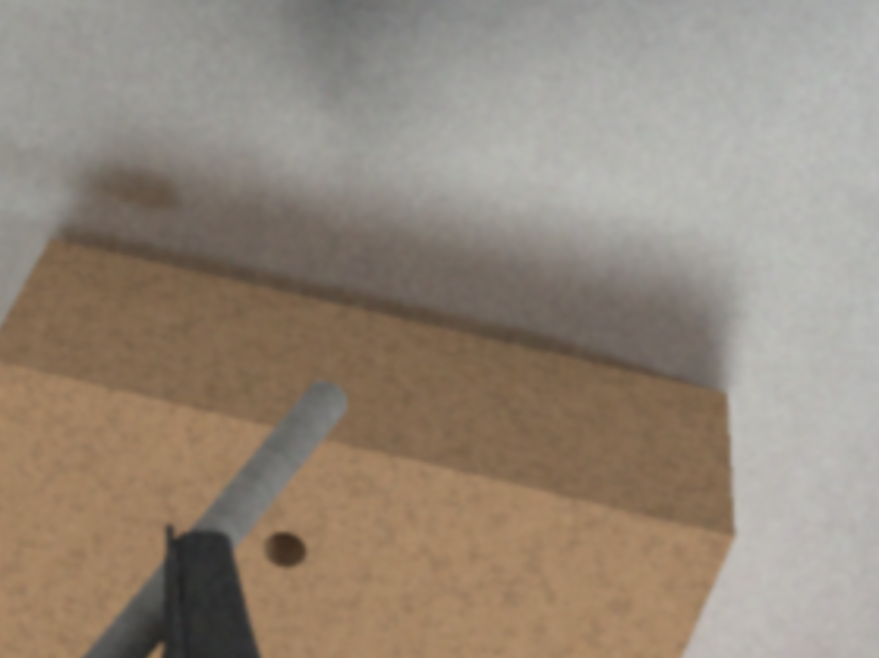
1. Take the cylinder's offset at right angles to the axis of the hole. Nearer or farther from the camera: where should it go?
farther
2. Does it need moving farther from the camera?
Yes.
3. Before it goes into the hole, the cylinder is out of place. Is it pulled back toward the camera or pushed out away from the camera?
Pulled back
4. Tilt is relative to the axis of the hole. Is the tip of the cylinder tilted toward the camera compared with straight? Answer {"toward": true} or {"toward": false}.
{"toward": true}
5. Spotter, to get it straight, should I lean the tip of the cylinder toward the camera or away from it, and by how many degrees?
Away from the camera, 4°
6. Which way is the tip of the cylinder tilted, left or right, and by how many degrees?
Right, 15 degrees
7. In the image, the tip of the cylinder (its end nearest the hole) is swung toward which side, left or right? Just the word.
right
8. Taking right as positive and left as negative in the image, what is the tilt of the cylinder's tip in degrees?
15°
